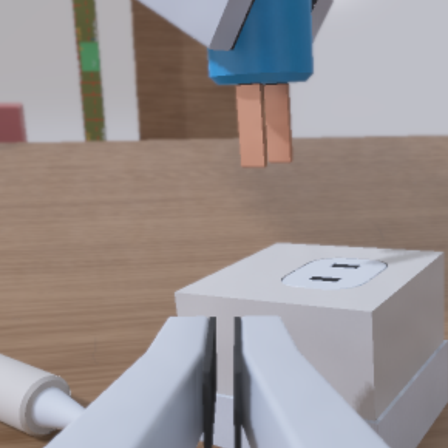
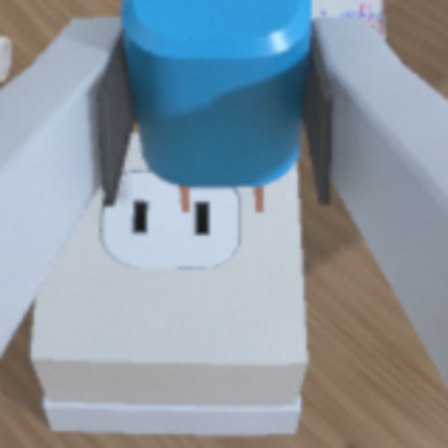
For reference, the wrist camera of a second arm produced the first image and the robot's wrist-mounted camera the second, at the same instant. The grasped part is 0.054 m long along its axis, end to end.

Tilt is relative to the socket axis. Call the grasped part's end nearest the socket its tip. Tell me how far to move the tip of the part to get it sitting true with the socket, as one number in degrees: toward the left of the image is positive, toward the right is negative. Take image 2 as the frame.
3°

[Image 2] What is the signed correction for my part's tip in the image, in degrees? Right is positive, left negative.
-3°

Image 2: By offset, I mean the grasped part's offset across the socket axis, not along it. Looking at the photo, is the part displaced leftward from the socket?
No

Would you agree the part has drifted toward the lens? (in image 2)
Yes

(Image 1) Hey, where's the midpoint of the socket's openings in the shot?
(335, 272)

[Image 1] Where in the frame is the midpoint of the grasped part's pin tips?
(267, 165)

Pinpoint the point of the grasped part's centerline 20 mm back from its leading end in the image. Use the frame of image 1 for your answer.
(262, 78)

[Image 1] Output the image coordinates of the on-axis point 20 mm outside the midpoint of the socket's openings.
(331, 195)

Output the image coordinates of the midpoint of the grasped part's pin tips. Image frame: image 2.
(222, 197)

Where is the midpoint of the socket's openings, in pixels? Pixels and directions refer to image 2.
(170, 217)

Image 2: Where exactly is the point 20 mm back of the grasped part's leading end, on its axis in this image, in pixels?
(220, 134)

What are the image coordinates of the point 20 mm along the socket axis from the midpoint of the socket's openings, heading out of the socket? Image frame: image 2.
(169, 166)

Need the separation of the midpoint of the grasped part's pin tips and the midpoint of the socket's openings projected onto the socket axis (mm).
28.9

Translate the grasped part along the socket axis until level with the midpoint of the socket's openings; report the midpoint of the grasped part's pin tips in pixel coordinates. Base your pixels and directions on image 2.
(218, 270)

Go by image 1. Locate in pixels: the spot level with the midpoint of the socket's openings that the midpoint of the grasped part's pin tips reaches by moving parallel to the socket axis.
(277, 279)

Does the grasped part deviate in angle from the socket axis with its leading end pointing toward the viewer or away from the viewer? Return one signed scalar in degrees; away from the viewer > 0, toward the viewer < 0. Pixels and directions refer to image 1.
-2
